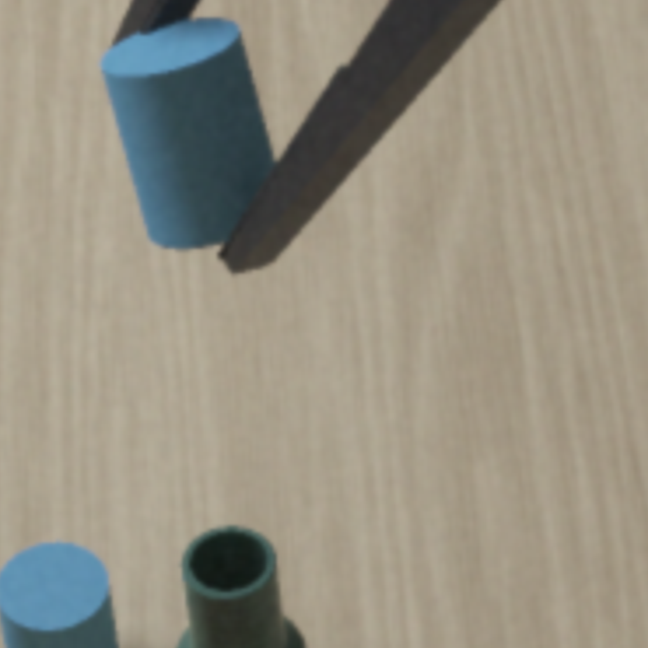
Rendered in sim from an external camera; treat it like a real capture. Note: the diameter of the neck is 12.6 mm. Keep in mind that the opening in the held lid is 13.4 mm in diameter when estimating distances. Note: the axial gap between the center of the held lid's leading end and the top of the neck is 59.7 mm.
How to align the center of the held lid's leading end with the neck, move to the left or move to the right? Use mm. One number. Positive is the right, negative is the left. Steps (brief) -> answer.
Leading end at [217, 219], neck at [228, 561]
Gap along the axis ≈ 59.7 mm
Pushed straight on, it lands at [255, 537]
Its miss has a component of 29.4 px to the right
Scale that way ≈ 7.63 px/mm
Offset = 29.4 / 7.63 = 3.9 mm
Final answer: -3.9
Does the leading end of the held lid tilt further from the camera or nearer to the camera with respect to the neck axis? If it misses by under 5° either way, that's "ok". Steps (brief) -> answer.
If it were straight, the held lid would be seen about 45° from end-on
It's seen about 69° from end-on
Its top leans 69 - 45 = 24° further from the camera, so its leading end points nearer to the camera
Final answer: Nearer
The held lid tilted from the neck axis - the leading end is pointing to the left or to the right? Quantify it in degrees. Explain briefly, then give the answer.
Leading end at [217, 219]
20 mm back along its center line: [176, 71]
If it were straight, that would be at [203, 104]
The difference has a component of 22.8 px to the left
At about 8.25 px/mm, that's 22.8 / 8.25 = 2.8 mm
Its top leans asin(2.8 / 20) = 8° that way, so its leading end points to the right
Final answer: Right, 8°
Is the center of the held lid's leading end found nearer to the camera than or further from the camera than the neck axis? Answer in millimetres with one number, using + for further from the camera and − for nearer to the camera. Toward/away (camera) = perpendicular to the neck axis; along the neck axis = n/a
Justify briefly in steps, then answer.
Leading end at [217, 219], neck at [228, 561]
Gap along the axis ≈ 59.7 mm
Pushed straight on, it lands at [255, 537]
Its miss has a component of 20.8 px further from the camera
Scale that way ≈ 5.81 px/mm
Offset = 20.8 / 5.81 = 3.6 mm
Final answer: 3.6
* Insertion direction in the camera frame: [0.12, 0.73, 0.67]
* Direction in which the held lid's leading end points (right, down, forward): [0.26, 0.92, 0.29]
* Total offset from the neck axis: 5.3 mm
